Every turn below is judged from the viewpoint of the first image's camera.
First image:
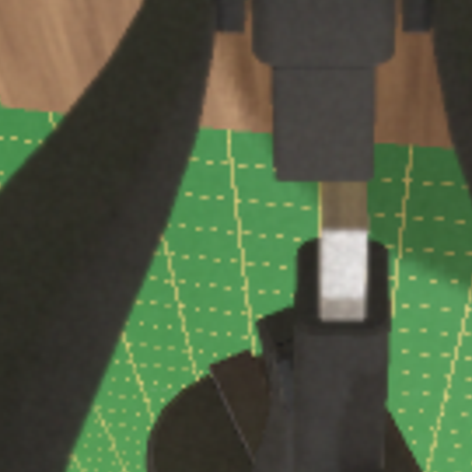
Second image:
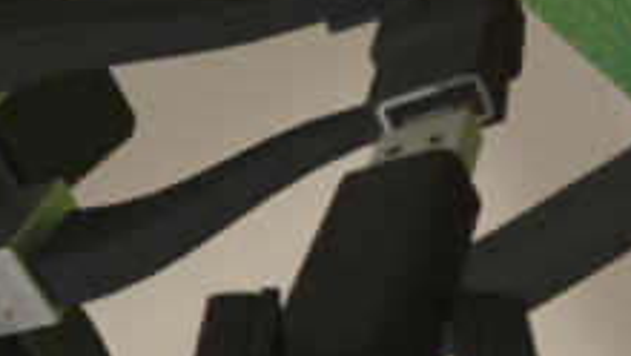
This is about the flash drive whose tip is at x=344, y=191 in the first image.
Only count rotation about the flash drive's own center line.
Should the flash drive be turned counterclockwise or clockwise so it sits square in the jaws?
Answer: counterclockwise

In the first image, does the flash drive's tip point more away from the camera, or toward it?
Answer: toward
